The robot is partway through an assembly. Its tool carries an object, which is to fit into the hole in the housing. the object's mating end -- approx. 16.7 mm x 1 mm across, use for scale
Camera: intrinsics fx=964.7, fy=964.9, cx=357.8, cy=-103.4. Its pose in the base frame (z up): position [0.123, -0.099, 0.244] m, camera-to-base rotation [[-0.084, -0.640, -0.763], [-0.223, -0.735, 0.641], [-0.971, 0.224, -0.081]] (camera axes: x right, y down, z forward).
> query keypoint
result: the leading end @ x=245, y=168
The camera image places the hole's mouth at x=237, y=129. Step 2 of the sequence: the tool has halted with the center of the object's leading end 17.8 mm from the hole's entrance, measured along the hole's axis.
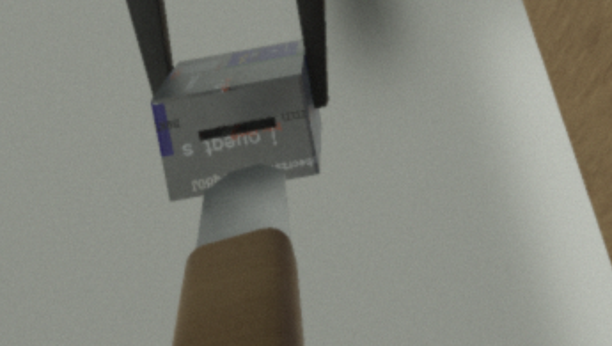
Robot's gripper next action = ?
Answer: Swing the object's back end 4.5° to the left, pivoting on its leading end. Turn it 3.7° clockwise, as seen from its back end. Shift the object 4.2 mm to the left and 2.2 mm nearer to the camera. Then guide it straight in.
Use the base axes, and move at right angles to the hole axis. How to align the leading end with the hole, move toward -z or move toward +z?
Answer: +z
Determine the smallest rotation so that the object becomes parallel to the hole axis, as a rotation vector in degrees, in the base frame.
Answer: [-3, -3, 2]
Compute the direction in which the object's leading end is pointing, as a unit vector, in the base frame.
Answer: [-0.71, 0.71, 0.01]
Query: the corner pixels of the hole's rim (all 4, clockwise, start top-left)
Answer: x=197, y=131, x=274, y=116, x=276, y=126, x=199, y=141
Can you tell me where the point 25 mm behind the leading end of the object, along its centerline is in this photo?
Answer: x=243, y=214
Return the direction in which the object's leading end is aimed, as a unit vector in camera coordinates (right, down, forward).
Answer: [-0.10, -0.07, 0.99]
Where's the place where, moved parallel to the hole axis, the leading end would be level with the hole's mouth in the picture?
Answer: x=252, y=143
